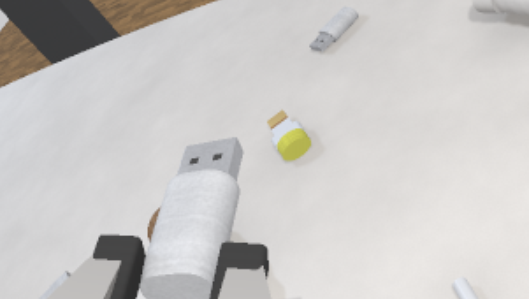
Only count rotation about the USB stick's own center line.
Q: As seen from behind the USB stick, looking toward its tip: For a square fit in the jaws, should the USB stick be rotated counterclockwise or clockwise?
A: Clockwise
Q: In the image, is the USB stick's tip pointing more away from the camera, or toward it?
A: Away
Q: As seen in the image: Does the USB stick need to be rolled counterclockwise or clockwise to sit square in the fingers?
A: Clockwise
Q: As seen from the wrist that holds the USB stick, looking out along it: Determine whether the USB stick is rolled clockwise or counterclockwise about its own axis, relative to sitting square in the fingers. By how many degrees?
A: 16° counterclockwise
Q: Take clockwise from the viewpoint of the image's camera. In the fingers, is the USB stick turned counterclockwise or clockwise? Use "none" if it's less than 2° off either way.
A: Counterclockwise
